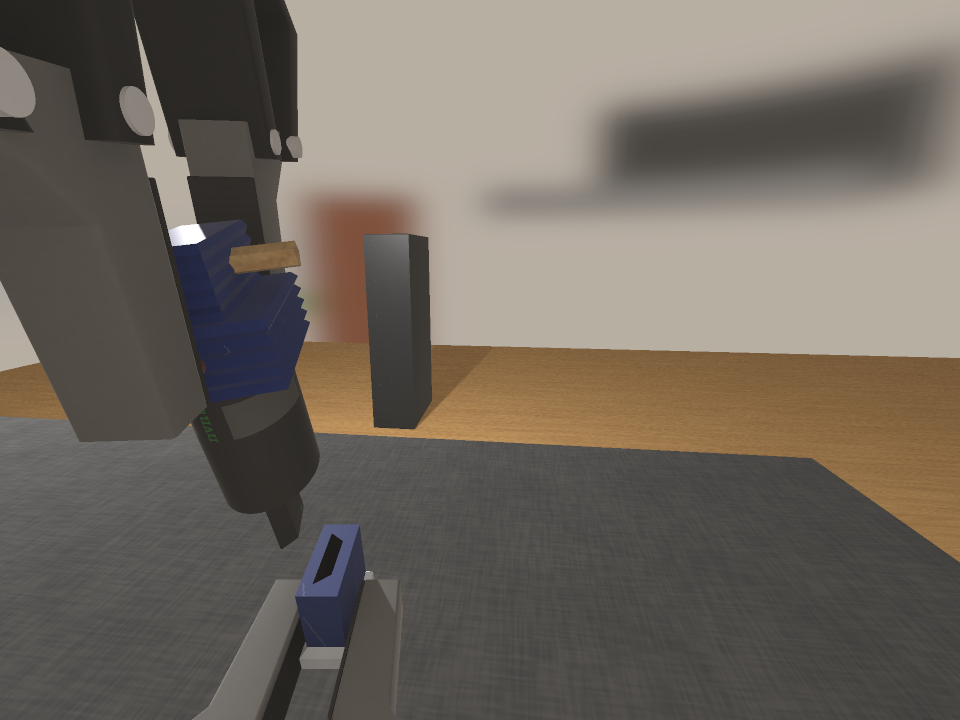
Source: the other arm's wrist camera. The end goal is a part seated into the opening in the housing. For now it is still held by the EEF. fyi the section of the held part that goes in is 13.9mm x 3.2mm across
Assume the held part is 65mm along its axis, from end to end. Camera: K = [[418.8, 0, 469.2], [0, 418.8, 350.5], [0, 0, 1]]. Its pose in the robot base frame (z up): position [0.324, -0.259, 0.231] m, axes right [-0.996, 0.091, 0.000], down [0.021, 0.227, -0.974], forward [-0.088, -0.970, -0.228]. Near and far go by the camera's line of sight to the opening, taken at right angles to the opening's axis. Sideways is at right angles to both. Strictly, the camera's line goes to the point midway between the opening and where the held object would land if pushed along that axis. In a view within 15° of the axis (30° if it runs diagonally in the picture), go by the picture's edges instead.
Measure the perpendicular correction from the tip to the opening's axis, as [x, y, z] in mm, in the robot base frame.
[-6.8, 0.8, 0.0]
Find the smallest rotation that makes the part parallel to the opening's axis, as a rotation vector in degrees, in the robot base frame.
[3, -5, 1]
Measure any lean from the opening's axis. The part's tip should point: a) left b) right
a
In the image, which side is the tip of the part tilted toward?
Right
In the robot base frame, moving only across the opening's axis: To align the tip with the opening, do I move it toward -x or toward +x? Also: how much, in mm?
-x, 6.8 mm
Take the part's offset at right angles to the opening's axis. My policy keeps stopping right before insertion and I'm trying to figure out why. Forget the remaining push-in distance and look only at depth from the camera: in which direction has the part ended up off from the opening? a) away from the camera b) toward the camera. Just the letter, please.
a
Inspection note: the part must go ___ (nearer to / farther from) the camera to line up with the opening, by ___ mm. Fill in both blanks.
Nearer to, 3.2 mm
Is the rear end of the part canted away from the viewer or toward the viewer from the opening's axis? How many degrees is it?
Toward, 0.9 deg
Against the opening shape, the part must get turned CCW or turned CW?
CW
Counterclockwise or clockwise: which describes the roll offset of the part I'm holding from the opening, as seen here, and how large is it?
Counterclockwise, 12.5°.
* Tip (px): (294, 523)
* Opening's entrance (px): (330, 557)
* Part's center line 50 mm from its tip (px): (219, 321)
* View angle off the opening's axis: 43.3 deg
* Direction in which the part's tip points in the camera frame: [0.08, 0.89, 0.44]
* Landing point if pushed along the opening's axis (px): (301, 556)
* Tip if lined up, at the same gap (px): (324, 524)
